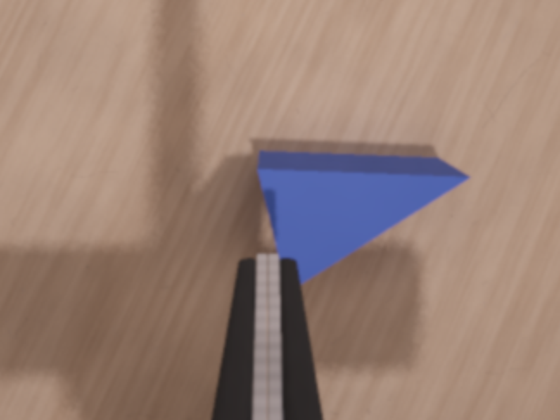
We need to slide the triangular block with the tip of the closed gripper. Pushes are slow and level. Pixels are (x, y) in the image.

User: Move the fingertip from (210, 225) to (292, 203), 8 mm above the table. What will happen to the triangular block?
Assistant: It slides along with almost no turn.

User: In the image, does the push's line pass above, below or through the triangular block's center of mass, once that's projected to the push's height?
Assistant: Through it
